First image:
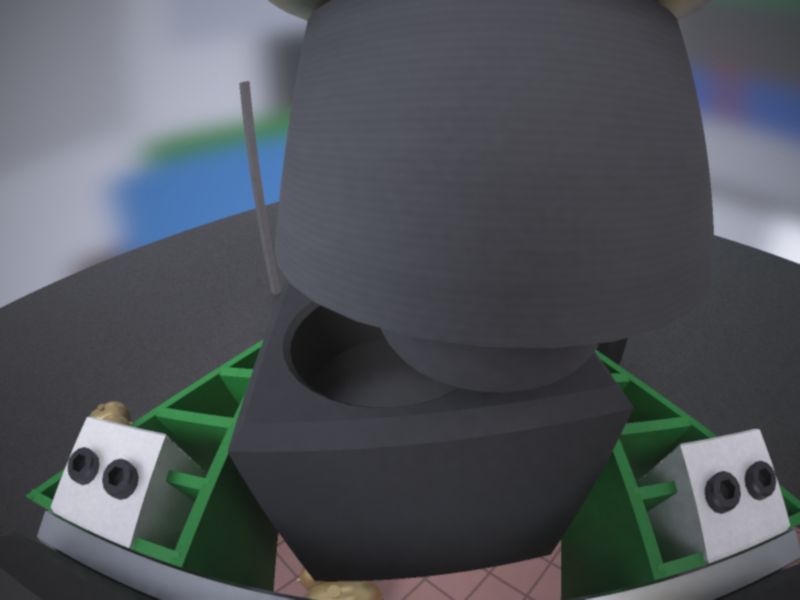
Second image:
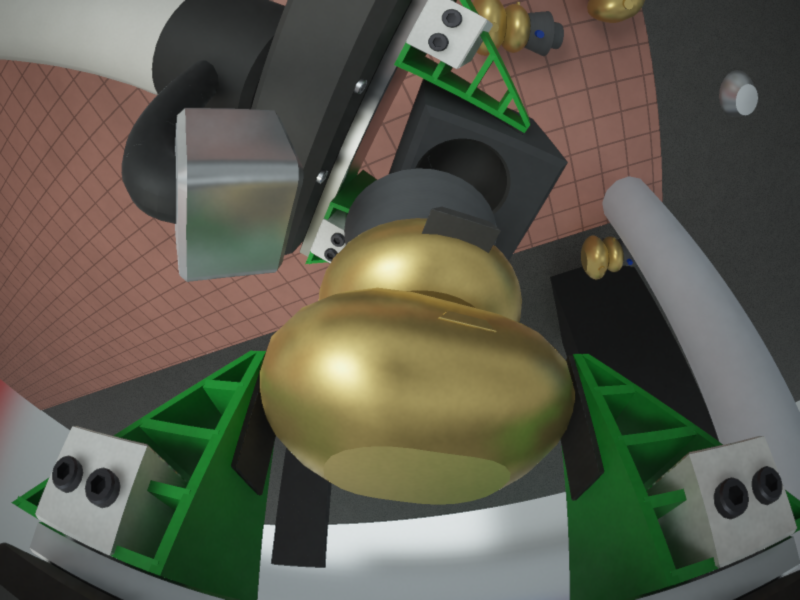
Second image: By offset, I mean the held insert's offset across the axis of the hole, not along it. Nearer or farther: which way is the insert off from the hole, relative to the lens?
Farther

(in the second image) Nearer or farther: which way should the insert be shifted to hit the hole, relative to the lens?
Nearer

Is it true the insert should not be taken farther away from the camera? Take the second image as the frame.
Yes

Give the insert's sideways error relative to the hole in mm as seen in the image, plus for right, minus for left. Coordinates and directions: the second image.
-13.3 mm

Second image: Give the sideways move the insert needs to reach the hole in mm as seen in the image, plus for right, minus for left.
+13.3 mm

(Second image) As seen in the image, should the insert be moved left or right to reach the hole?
Right
